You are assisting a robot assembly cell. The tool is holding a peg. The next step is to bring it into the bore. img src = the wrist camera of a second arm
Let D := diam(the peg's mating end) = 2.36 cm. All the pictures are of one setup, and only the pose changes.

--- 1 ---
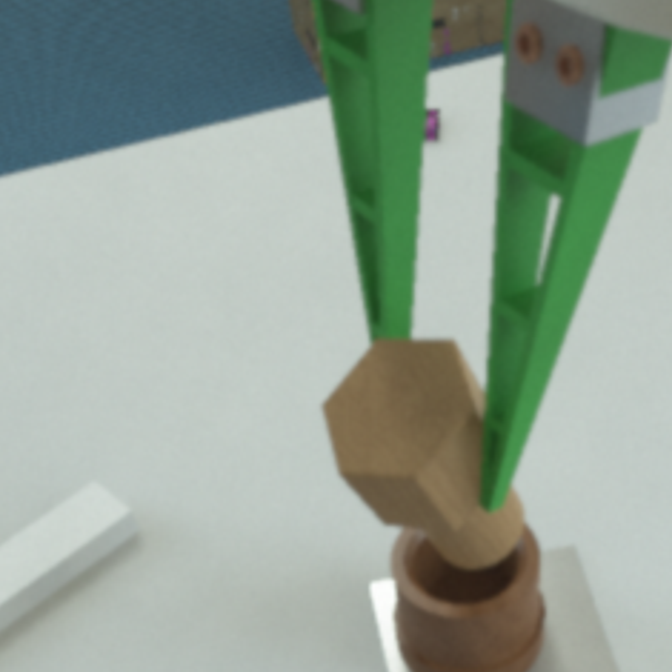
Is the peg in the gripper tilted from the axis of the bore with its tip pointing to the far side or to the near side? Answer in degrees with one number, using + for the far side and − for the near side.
14.7
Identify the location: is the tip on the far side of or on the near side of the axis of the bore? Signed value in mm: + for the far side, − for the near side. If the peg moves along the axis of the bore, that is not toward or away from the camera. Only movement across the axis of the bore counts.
-4.4
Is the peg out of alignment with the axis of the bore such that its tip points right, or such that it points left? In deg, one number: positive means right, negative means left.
18.1

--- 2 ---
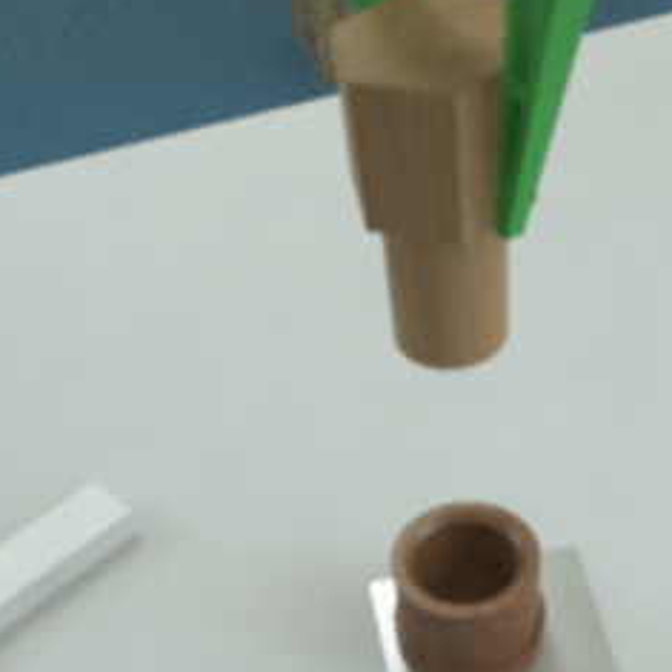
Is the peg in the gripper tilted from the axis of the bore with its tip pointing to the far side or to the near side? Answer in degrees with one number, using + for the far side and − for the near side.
0.0
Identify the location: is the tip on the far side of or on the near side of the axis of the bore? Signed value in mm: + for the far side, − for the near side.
0.0
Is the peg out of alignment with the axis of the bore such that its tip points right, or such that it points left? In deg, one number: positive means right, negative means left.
0.0
